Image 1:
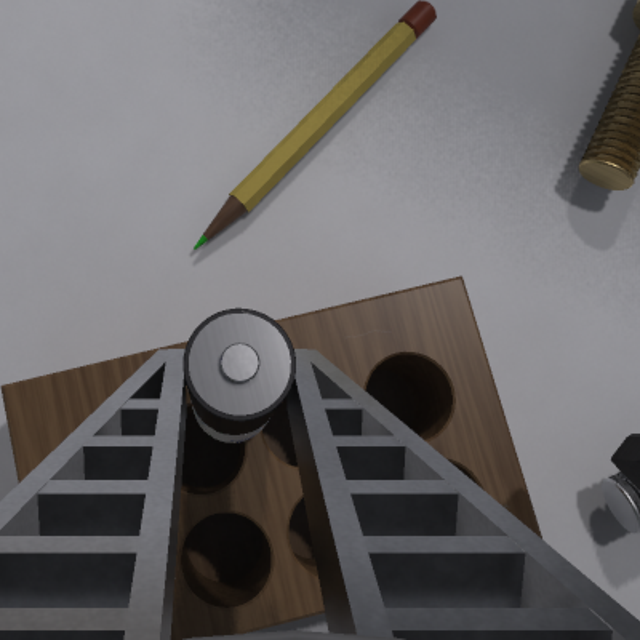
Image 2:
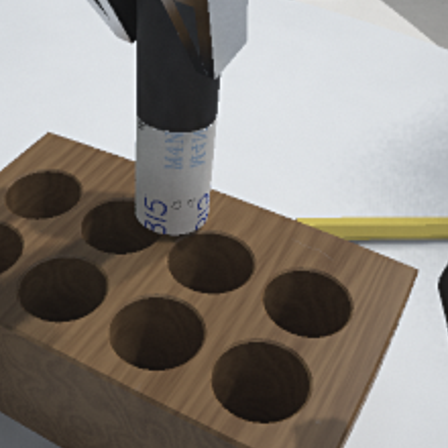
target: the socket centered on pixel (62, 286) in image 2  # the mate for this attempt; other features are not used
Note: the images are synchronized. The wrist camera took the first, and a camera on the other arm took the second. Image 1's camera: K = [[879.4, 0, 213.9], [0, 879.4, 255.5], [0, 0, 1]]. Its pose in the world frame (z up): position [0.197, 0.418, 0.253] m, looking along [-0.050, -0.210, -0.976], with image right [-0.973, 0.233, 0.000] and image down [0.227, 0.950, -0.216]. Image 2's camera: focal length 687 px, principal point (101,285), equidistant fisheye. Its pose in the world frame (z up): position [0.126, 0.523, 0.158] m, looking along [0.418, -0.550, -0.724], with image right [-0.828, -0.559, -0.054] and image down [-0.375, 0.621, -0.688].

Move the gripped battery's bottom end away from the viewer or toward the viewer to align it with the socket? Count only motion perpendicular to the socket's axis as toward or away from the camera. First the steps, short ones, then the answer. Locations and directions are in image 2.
Tip at (171,212), socket at (62,286)
Gap along the axis ≈ 1.9 mm
Pushed straight in, it lands at (171,218)
Its miss has a component of 63.3 px away from the viewer
Scale that way ≈ 2.86 px/mm
Offset = 63.3 / 2.86 = 22.1 mm
Answer: Toward

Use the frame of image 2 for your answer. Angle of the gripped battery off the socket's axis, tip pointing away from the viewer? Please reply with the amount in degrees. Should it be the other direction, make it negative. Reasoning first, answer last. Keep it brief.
Tip at (171,212)
30 mm back along its center line: (176,108)
If it were straight, that would be at (173,110)
The difference has a component of 2.1 px away from the viewer
At about 2.38 px/mm, that's 2.1 / 2.38 = 0.9 mm
Its rear end leans asin(0.9 / 30) = 2° that way, so its tip points toward the viewer
Answer: -2

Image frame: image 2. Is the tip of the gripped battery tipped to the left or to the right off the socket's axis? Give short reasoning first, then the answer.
Tip at (171,212)
30 mm back along its center line: (176,108)
If it were straight, that would be at (173,110)
The difference has a component of 4.2 px to the right
At about 4.45 px/mm, that's 4.2 / 4.45 = 0.9 mm
Its rear end leans asin(0.9 / 30) = 2° that way, so its tip points to the left
Answer: Left

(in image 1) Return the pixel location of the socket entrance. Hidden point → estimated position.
(226,559)

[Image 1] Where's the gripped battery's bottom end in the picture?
(232,402)

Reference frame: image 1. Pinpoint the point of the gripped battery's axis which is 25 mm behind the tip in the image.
(234,390)

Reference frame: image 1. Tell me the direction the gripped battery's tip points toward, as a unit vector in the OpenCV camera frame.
[0.00, 0.26, 0.97]

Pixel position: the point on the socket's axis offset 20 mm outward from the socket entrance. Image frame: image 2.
(53,221)

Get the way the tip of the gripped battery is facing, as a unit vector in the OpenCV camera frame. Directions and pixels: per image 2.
[0.02, 0.71, 0.70]

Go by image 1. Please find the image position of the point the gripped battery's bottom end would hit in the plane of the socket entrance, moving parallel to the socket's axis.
(232,403)
